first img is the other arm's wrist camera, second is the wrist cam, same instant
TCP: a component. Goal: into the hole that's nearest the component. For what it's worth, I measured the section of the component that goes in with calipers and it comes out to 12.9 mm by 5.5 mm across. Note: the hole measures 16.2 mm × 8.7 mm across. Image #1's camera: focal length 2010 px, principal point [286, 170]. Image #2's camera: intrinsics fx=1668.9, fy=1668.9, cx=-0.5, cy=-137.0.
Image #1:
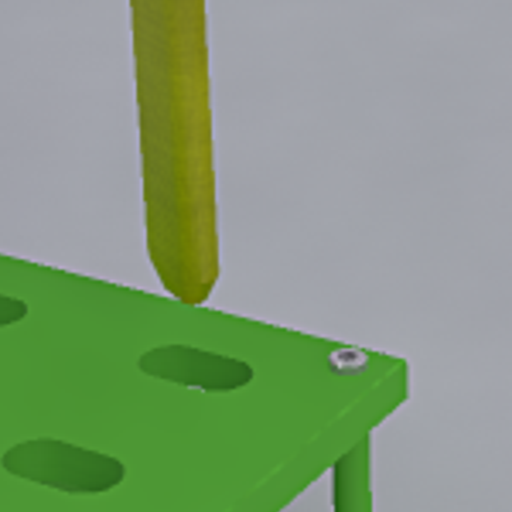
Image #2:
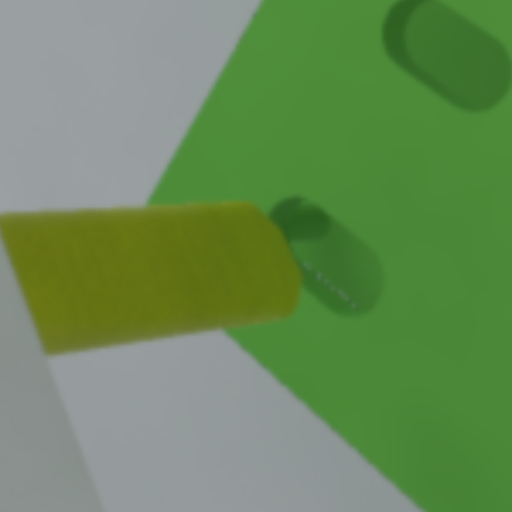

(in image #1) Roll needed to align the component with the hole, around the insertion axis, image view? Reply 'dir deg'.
ccw 26.6
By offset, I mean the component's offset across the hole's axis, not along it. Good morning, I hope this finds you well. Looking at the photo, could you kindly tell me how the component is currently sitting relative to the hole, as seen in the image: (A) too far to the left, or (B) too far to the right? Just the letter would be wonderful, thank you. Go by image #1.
A
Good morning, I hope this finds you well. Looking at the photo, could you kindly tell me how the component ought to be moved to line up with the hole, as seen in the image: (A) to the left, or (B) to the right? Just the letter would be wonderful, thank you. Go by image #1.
B
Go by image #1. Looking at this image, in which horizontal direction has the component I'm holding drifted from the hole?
To the left.
